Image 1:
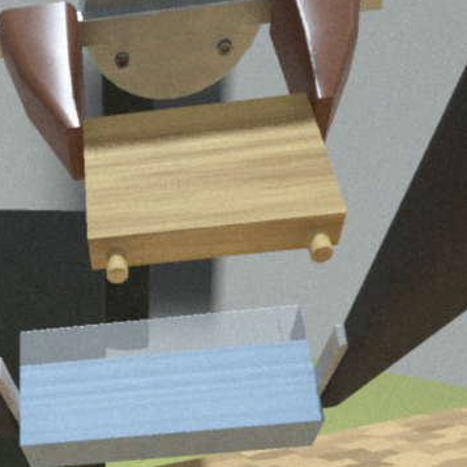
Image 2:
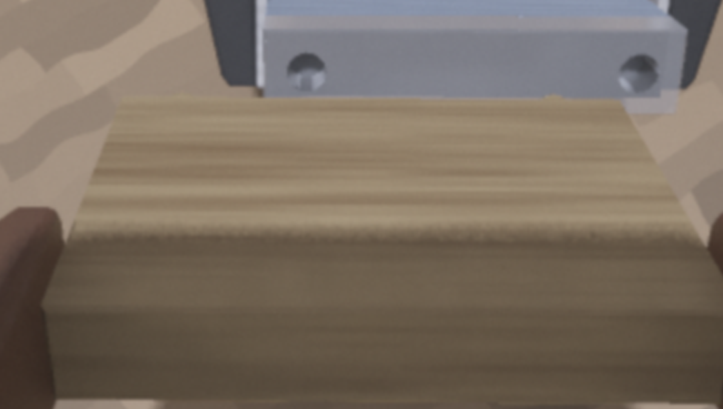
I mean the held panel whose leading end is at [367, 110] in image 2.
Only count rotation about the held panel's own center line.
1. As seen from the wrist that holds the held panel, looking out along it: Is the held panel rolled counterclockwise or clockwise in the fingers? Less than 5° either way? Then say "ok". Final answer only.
ok
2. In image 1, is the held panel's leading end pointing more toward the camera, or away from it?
toward
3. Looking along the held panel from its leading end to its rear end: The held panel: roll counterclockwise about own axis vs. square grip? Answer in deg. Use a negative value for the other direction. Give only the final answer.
0
